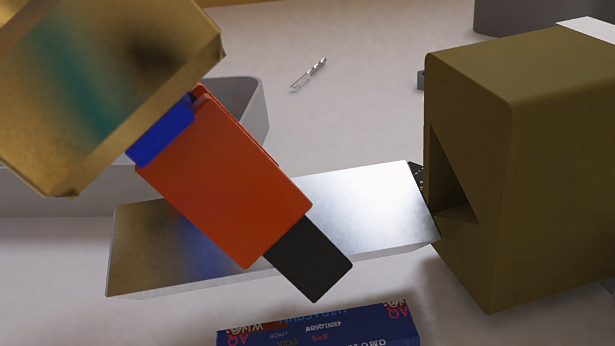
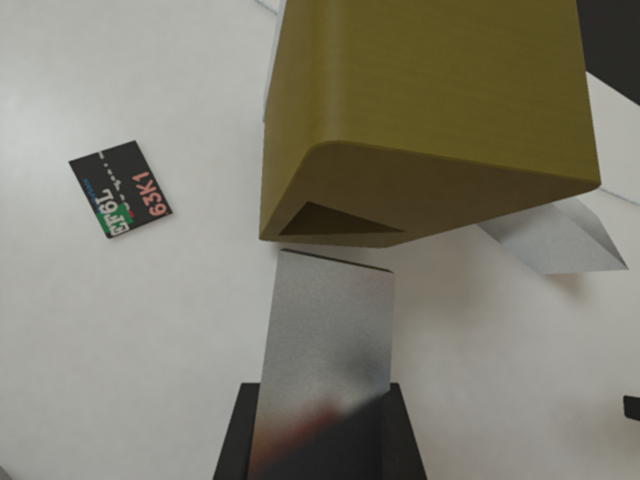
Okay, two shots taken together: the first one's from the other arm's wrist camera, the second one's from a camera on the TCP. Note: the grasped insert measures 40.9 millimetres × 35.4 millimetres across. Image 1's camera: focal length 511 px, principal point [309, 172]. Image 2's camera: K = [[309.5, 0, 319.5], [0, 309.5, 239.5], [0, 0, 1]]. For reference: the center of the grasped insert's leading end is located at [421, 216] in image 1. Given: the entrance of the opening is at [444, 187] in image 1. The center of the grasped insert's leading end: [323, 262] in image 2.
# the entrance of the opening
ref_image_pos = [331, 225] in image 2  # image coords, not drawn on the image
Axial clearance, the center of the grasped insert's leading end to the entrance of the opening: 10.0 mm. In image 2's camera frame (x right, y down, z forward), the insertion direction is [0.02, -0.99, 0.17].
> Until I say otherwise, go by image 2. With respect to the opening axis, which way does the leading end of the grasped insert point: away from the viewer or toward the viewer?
Away
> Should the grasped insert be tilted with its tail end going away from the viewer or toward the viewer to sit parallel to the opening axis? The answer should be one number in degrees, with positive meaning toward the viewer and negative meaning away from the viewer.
-3.4
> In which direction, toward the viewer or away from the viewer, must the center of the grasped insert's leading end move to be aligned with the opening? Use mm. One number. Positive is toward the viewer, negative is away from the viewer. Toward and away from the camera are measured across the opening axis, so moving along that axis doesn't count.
+10
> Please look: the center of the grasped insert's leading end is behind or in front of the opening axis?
Behind
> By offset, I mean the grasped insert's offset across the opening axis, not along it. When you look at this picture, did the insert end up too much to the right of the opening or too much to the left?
left
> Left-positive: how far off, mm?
2 mm
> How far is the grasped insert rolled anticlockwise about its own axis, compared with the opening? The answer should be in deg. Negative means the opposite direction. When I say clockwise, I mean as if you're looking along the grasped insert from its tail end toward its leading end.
+16.2
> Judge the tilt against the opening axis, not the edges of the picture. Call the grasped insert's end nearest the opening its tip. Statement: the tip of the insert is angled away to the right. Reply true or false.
true
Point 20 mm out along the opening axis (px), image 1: [396, 199]
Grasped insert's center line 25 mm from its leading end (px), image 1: [360, 226]
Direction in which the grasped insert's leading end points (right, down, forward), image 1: [0.98, -0.15, 0.11]
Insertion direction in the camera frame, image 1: [0.96, -0.23, 0.17]
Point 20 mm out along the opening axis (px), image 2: [330, 294]
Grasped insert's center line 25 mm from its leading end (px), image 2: [314, 342]
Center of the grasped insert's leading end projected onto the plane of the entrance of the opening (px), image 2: [323, 232]
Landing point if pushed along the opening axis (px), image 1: [444, 209]
